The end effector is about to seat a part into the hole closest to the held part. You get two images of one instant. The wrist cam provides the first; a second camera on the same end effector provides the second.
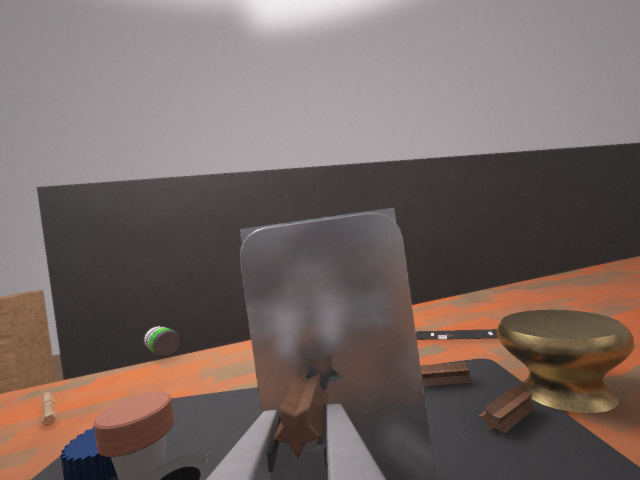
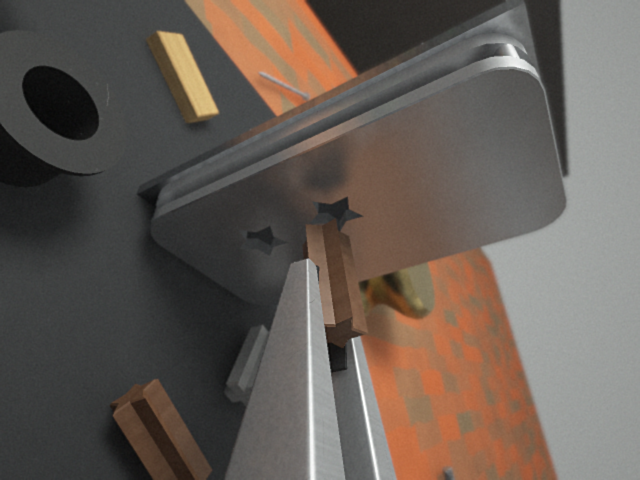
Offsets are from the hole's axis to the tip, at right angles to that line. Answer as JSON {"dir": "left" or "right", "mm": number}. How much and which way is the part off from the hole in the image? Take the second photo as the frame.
{"dir": "left", "mm": 3.3}
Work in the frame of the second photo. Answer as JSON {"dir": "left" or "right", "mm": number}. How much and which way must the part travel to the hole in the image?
{"dir": "right", "mm": 3.3}
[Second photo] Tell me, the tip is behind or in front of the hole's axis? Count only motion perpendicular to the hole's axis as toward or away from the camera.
in front
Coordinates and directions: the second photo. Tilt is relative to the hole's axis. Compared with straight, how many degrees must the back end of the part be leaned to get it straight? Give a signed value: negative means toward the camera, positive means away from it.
+7°
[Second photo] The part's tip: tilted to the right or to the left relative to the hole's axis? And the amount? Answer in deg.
6 deg left
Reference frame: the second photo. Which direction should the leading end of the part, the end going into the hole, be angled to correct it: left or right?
right
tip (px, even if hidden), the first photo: (310, 389)
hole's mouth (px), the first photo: (321, 373)
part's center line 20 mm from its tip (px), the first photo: (303, 410)
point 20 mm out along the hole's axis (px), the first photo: (321, 397)
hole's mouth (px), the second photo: (334, 214)
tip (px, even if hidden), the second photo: (324, 234)
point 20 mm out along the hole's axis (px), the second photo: (335, 266)
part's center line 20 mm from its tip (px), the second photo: (331, 286)
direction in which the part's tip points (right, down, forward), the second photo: [-0.09, -0.71, 0.70]
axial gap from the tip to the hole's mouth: 10.5 mm
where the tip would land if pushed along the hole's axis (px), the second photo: (324, 207)
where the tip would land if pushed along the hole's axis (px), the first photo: (310, 378)
